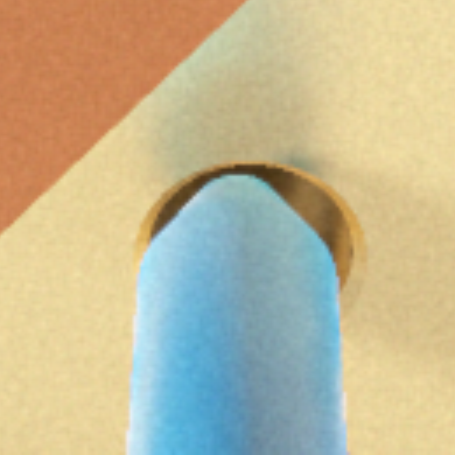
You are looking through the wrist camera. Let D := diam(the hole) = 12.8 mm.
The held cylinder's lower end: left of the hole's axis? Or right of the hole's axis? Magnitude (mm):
1 mm left

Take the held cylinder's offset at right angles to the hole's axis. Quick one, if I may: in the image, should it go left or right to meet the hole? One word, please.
right

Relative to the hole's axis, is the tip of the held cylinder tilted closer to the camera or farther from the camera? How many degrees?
0.2° closer

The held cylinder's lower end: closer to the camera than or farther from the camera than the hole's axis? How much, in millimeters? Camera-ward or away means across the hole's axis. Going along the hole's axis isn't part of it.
4 mm closer

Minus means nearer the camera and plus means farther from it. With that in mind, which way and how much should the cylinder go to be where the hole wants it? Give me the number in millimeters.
+4 mm

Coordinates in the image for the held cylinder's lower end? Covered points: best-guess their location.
(237, 213)

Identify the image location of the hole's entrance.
(250, 261)

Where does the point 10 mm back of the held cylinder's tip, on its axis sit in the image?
(237, 319)

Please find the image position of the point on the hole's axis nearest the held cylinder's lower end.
(250, 262)

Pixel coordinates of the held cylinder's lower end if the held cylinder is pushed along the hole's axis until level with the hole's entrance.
(237, 211)
